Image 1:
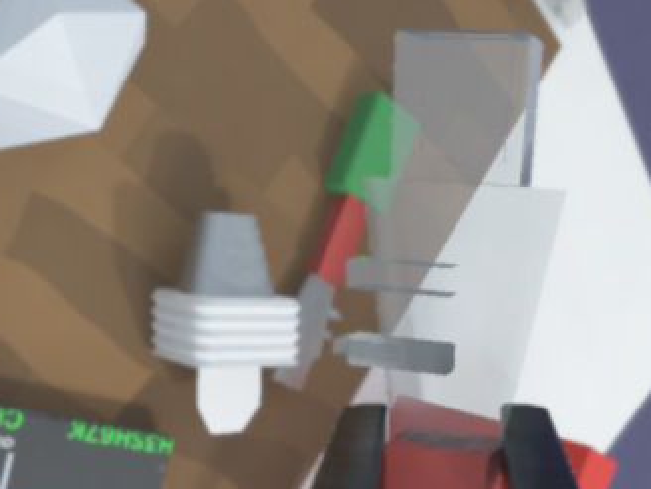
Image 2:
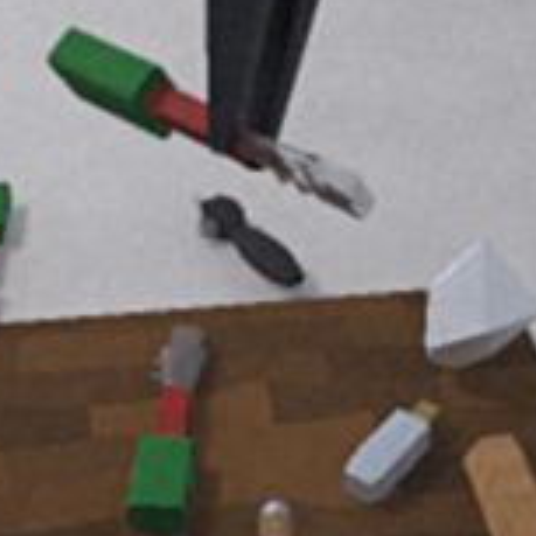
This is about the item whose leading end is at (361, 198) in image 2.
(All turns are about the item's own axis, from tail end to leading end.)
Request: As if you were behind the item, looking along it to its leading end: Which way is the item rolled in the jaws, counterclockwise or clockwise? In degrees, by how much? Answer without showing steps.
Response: 17 deg counterclockwise

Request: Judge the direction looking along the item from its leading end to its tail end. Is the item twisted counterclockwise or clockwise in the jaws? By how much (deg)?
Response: 17 deg clockwise
